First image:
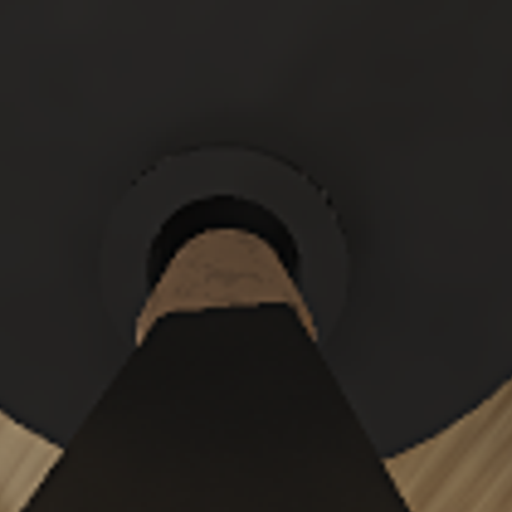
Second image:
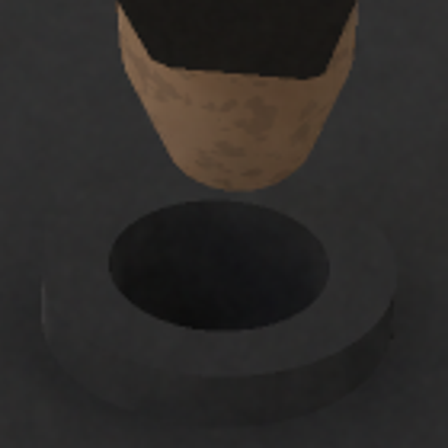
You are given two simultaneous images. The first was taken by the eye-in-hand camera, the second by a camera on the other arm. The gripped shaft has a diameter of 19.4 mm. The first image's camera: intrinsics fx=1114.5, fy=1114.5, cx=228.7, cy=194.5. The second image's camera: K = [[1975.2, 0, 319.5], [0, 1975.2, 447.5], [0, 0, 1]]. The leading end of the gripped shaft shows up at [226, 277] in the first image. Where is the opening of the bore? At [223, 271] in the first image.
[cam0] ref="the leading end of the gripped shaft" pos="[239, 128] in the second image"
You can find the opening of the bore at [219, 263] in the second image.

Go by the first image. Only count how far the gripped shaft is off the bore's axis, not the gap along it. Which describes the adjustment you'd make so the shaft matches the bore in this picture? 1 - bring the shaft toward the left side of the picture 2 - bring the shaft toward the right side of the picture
1
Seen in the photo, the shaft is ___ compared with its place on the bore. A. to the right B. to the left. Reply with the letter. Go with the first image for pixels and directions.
A
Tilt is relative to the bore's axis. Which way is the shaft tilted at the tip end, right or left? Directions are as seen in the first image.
Left
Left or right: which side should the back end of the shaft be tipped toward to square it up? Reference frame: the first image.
Left
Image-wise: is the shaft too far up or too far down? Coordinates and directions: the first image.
Too far up
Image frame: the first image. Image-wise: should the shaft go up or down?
Down
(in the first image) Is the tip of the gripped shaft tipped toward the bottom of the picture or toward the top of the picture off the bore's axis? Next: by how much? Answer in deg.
20 degrees up
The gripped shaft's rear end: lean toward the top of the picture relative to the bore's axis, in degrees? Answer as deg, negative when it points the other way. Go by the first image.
-20
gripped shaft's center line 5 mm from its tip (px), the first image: [226, 302]
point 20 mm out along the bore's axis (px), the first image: [215, 314]
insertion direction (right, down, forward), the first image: [0.04, -0.18, 0.98]
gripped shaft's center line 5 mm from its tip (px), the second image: [238, 92]
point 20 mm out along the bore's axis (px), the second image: [225, 71]
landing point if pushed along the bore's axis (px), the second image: [234, 248]
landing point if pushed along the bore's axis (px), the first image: [230, 252]
